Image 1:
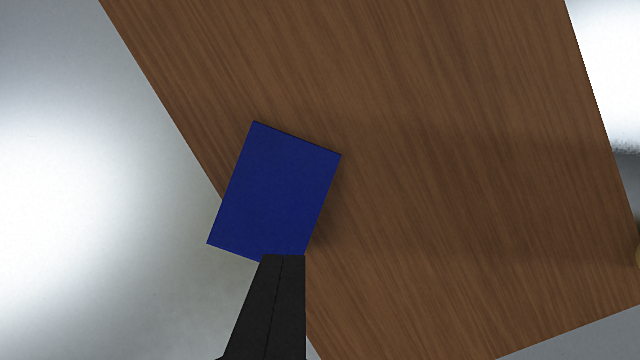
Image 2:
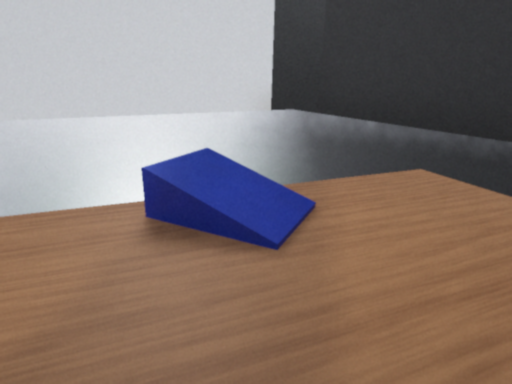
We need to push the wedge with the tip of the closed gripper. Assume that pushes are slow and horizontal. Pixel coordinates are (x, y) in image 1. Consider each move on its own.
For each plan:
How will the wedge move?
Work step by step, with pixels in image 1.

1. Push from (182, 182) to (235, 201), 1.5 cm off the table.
Center of mass: (270, 209)
The line of the push goes through the center of mass.
That leaves almost no lever to turn it.
Answer: It slides along with almost no turn.

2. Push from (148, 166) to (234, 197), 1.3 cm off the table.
Center of mass: (270, 209)
Looking along the push, its line passes 0.1 cm left of the center of mass.
That leaves almost no lever to turn it.
Answer: It slides along with almost no turn.

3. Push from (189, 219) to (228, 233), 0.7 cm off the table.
Center of mass: (270, 209)
Looking along the push, its line passes 2.8 cm right of the center of mass.
Pushing on the right turns it counterclockwise.
Answer: It slides, and turns counterclockwise by about 15° (seen from above).

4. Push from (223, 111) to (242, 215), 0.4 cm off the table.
Center of mass: (270, 209)
Looking along the push, its line passes 1.9 cm right of the center of mass.
Pushing on the right turns it counterclockwise.
Answer: It slides, and turns counterclockwise by about 15° (seen from above).

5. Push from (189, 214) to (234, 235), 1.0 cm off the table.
Center of mass: (270, 209)
Looking along the push, its line passes 2.7 cm right of the center of mass.
Pushing on the right turns it counterclockwise.
Answer: It slides, and turns counterclockwise by about 20° (seen from above).

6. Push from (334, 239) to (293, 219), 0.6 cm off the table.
Center of mass: (270, 209)
The line of the push goes through the center of mass.
That leaves almost no lever to turn it.
Answer: It slides along with almost no turn.

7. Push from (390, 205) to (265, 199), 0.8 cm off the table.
Center of mass: (270, 209)
Looking along the push, its line passes 0.6 cm right of the center of mass.
Pushing on the right turns it counterclockwise.
Answer: It slides, and turns counterclockwise by about 25° (seen from above).

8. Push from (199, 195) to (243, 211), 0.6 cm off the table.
Center of mass: (270, 209)
Looking along the push, its line passes 1.0 cm right of the center of mass.
Pushing on the right turns it counterclockwise.
Answer: It slides, and turns counterclockwise by about 15° (seen from above).
